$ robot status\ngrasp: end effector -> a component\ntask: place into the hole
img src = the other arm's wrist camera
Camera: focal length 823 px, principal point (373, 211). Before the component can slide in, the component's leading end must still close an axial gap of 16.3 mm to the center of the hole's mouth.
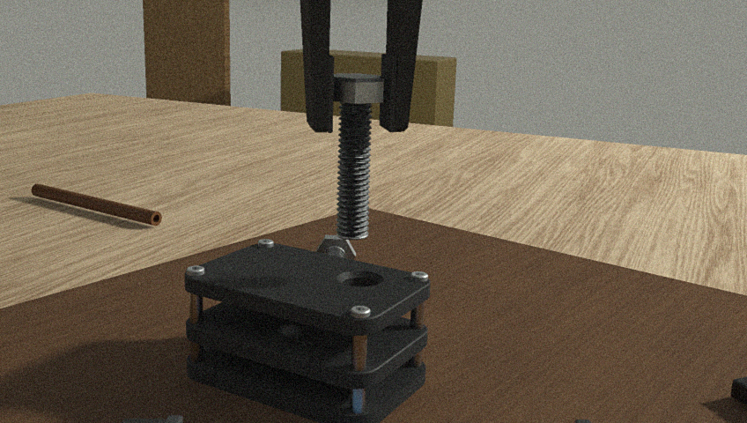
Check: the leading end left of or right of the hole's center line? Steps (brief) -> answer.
Leading end at (352, 235), hole at (360, 278)
Gap along the axis ≈ 16.3 mm
Pushed straight in, it lands at (350, 278)
Its miss has a component of 9.3 px left
Scale that way ≈ 2.73 px/mm
Offset = 9.3 / 2.73 = 3.4 mm
=> left
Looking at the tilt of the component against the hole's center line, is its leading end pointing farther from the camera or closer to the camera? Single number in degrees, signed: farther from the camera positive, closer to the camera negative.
0
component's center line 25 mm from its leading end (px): (353, 167)
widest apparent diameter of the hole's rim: 36 px
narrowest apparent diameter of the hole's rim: 12 px
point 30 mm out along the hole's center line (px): (362, 199)
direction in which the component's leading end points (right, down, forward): [-0.03, 0.97, 0.26]
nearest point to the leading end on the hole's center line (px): (361, 235)
